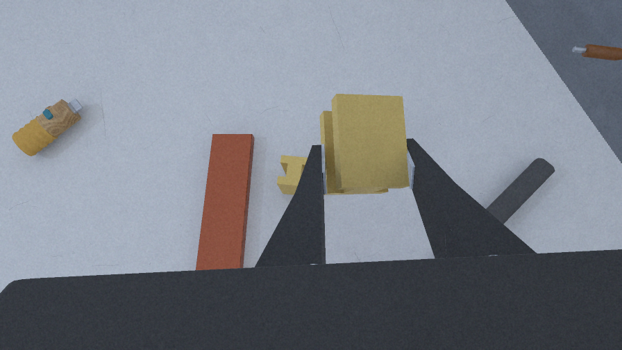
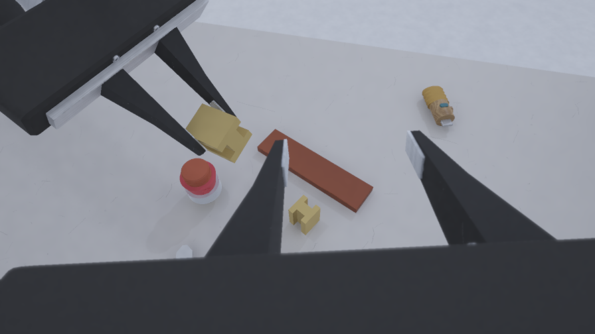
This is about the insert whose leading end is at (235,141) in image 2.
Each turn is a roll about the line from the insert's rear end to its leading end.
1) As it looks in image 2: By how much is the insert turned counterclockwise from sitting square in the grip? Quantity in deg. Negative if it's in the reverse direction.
16
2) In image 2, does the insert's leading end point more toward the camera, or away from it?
Toward
